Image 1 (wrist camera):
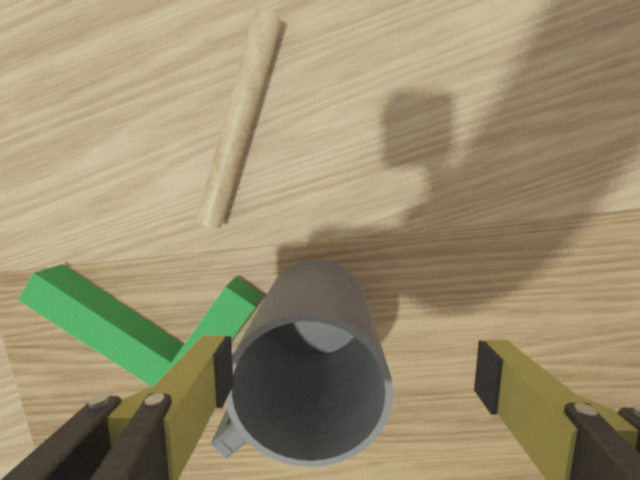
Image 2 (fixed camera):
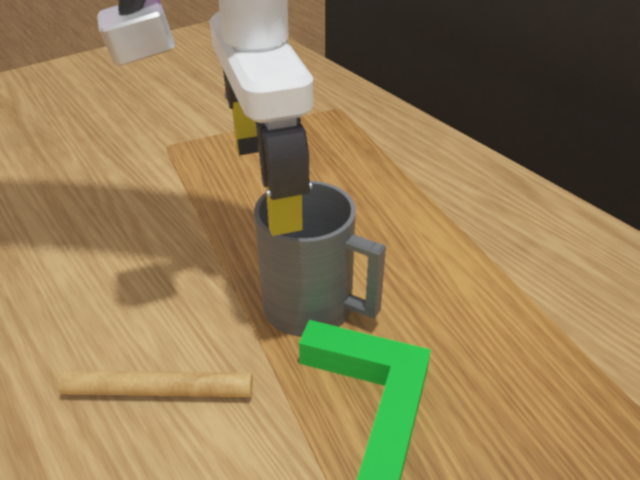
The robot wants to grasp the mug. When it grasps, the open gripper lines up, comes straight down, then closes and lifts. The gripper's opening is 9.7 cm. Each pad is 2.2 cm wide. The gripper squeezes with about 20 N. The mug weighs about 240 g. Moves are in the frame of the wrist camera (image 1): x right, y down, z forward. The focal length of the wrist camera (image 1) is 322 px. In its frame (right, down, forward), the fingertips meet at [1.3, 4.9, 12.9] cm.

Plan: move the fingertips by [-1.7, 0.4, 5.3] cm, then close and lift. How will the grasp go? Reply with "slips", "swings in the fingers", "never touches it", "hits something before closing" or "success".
success

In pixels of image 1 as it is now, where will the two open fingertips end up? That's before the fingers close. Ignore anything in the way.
[227, 332] and [398, 335]

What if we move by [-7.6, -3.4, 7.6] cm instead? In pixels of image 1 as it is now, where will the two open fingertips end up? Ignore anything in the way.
[146, 262] and [297, 264]

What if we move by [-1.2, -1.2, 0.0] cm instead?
[202, 330] and [444, 335]

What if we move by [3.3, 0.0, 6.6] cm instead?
[316, 319] and [476, 322]

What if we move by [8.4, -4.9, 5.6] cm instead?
[404, 240] and [575, 241]

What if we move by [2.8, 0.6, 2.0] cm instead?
[303, 356] and [515, 360]

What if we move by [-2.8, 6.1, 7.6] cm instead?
[222, 410] and [373, 414]

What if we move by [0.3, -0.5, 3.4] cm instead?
[256, 326] and [448, 329]

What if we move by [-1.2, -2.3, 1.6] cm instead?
[215, 296] and [431, 299]
